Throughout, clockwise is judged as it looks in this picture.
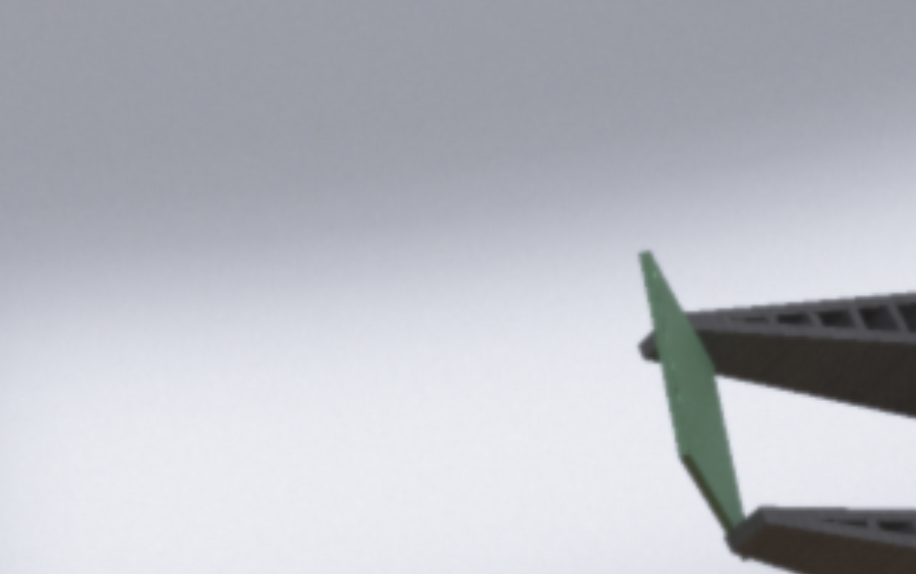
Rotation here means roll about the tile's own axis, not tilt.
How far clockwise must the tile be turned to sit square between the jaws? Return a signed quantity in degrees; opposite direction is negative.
-11.9

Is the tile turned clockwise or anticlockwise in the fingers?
clockwise
